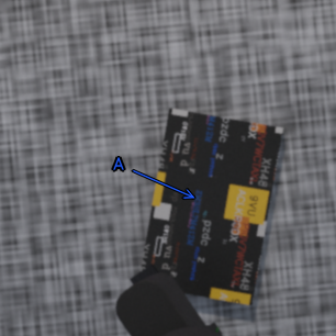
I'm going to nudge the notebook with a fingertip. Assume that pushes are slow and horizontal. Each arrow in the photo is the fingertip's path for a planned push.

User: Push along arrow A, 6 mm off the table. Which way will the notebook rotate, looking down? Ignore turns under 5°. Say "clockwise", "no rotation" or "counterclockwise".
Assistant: no rotation
